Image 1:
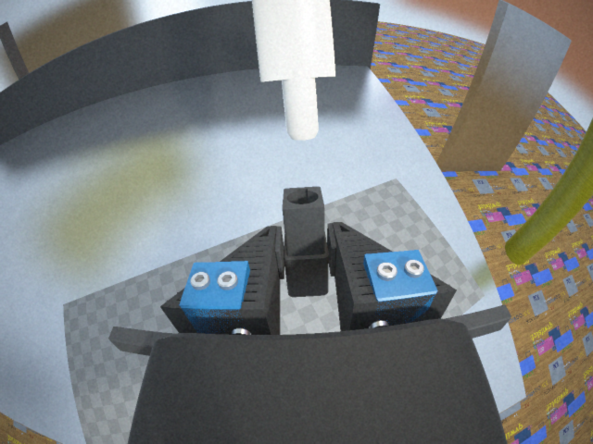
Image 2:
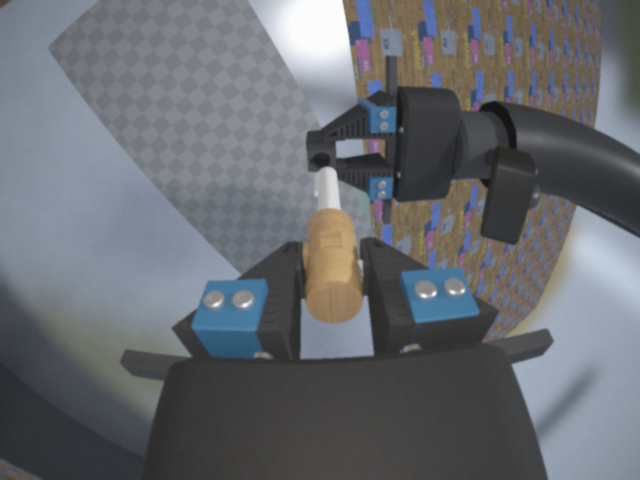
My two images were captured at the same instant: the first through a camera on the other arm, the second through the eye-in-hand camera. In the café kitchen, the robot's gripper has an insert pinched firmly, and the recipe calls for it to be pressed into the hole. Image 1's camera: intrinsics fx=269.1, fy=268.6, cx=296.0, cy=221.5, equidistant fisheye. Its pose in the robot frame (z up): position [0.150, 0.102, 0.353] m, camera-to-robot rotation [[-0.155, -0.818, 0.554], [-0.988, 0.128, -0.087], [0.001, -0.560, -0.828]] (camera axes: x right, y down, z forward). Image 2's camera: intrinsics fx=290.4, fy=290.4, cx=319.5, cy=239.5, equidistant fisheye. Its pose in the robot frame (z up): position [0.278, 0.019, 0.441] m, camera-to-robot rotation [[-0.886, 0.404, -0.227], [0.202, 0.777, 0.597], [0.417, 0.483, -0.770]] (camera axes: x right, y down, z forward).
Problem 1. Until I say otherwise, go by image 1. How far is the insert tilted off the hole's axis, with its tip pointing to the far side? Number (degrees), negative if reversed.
0

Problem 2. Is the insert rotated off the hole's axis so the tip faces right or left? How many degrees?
1 deg right

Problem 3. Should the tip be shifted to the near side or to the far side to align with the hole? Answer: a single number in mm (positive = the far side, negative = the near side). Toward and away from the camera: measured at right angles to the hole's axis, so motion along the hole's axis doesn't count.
+3

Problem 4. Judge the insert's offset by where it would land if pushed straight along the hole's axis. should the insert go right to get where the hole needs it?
no

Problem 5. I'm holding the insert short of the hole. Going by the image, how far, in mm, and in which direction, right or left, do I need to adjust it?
1 mm, left
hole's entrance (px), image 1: [302, 196]
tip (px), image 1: [303, 137]
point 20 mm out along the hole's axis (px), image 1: [299, 146]
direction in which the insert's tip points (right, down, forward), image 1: [0.09, 0.85, 0.52]
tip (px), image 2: [327, 173]
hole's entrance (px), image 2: [321, 161]
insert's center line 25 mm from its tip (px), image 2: [328, 195]
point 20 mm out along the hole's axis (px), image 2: [321, 173]
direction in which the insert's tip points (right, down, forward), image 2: [-0.01, -0.62, 0.78]
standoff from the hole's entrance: 24 mm
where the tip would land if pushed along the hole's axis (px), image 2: [326, 158]
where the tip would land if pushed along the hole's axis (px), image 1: [306, 200]

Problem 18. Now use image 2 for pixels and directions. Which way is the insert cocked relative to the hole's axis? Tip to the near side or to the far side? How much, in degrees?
1 deg to the near side

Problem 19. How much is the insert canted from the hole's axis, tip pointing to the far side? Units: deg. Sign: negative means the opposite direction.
-1
